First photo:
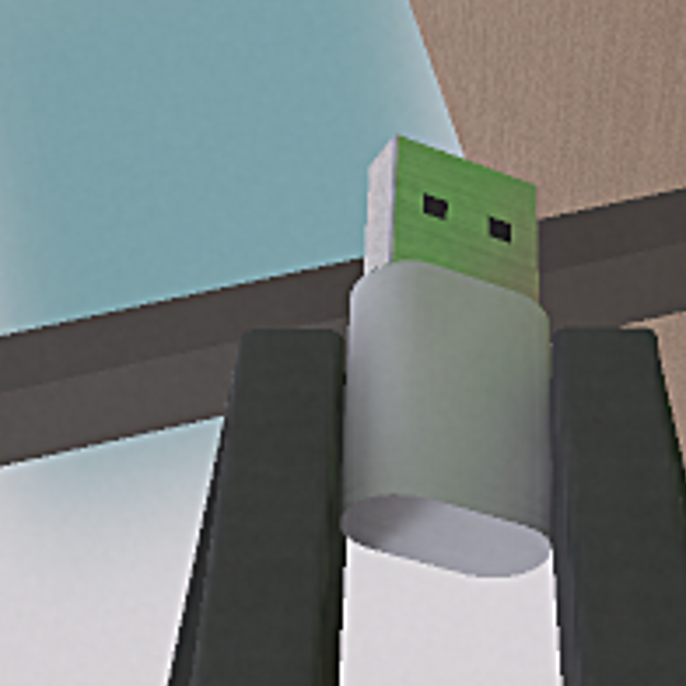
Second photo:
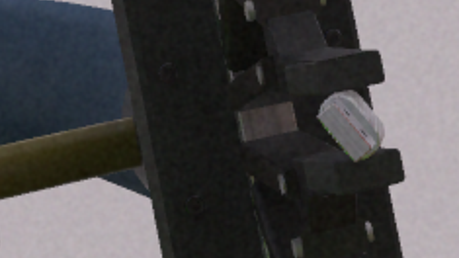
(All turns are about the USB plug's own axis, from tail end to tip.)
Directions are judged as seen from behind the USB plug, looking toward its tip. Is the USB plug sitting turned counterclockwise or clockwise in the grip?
clockwise
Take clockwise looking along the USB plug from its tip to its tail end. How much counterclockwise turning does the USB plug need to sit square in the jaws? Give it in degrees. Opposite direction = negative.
-29
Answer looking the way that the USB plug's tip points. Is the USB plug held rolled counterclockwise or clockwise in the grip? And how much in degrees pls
29 degrees clockwise
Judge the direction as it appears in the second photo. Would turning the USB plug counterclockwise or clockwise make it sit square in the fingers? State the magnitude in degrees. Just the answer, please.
29 degrees clockwise
